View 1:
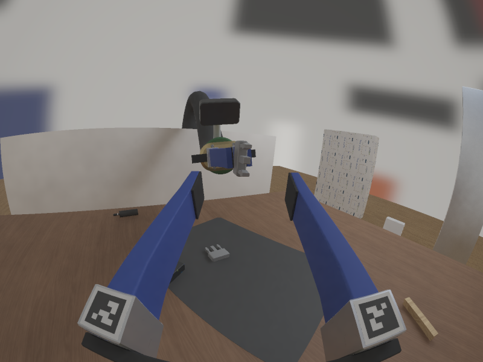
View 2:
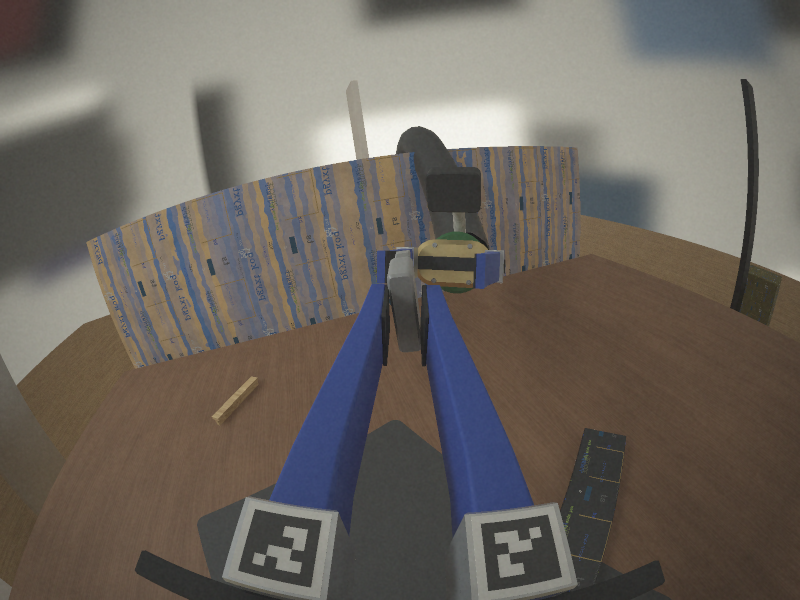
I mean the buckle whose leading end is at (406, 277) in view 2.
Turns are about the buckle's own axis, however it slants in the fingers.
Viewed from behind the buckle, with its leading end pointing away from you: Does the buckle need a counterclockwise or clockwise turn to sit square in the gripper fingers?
clockwise

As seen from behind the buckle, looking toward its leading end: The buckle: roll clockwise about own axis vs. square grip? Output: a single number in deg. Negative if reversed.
-8

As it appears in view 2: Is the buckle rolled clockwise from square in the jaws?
no

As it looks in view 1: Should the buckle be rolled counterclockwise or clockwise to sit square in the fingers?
counterclockwise
